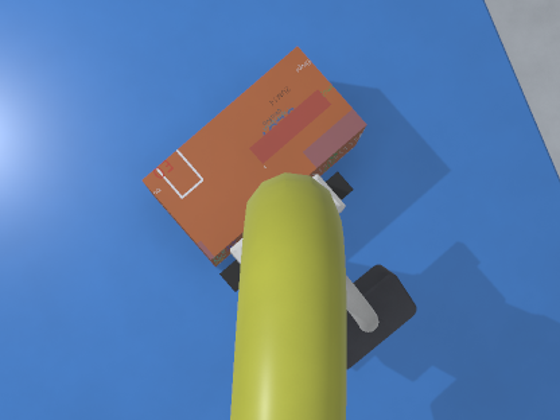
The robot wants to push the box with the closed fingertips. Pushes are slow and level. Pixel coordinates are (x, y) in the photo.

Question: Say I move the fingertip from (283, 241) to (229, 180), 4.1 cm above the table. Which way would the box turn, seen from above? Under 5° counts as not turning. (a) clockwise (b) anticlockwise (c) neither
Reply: a
